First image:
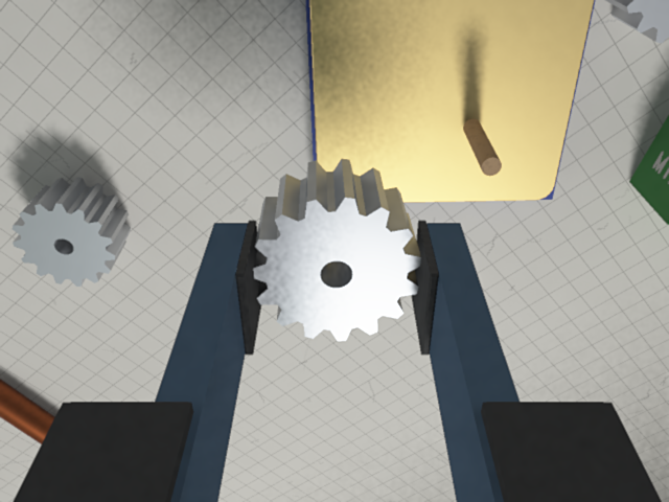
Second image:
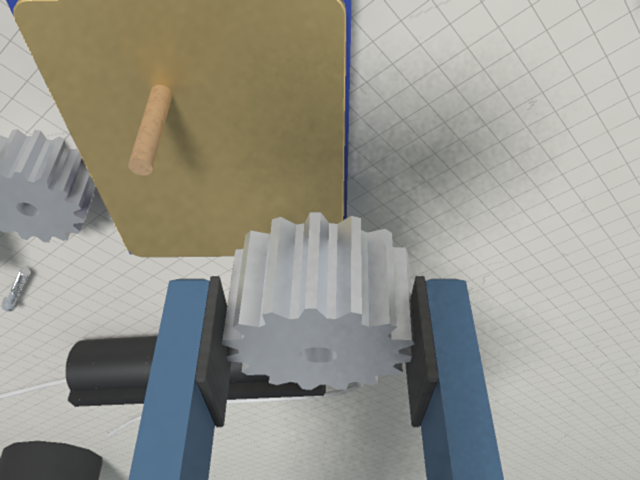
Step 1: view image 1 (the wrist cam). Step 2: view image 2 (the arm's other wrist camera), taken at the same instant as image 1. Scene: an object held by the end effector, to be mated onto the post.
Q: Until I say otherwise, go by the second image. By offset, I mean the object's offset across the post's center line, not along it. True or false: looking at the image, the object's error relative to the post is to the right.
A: True

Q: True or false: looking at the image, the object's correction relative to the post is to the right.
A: False

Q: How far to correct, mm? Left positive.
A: 39.3 mm

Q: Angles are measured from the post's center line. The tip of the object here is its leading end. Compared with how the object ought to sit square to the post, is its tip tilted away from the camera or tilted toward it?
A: Toward it

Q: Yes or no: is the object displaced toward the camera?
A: Yes
